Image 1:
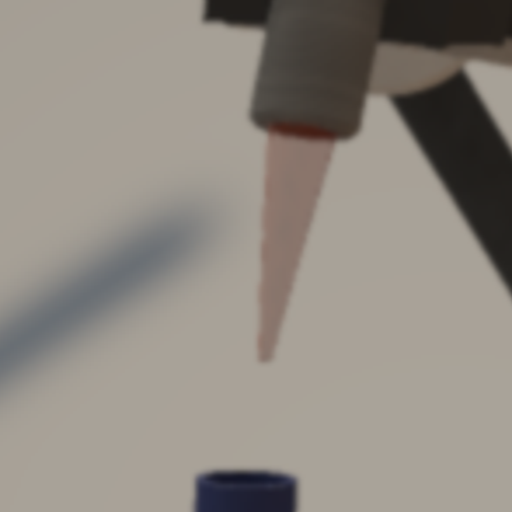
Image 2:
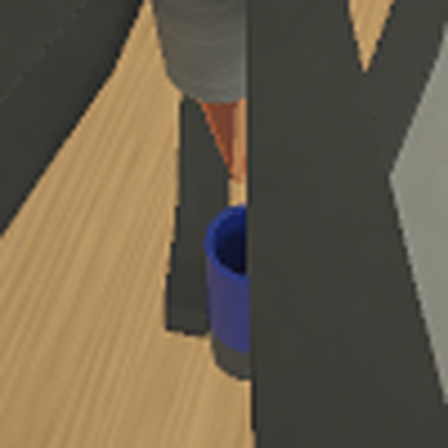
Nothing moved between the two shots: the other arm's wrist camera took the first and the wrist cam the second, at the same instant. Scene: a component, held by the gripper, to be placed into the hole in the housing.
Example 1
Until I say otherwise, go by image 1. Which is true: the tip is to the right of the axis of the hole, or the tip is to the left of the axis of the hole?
right

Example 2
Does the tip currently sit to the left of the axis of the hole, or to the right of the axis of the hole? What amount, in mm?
right, 2 mm

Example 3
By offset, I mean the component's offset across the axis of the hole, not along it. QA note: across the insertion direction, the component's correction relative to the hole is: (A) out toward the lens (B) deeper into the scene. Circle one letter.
B

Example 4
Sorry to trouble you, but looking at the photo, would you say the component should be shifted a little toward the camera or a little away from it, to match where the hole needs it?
away

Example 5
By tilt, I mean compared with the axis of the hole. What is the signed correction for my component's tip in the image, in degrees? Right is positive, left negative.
4.8°

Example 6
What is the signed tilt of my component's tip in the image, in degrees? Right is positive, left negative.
-4.8°

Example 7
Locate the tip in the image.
(264, 361)

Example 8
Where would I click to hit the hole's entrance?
(246, 477)

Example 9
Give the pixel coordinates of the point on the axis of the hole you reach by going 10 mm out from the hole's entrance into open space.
(249, 409)

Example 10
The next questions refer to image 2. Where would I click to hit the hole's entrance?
(249, 243)

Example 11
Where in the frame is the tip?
(239, 178)

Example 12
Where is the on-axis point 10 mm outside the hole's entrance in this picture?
(249, 217)

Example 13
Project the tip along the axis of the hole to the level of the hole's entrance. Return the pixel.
(238, 225)

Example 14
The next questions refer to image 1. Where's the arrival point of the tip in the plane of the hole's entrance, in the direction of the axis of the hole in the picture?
(258, 482)
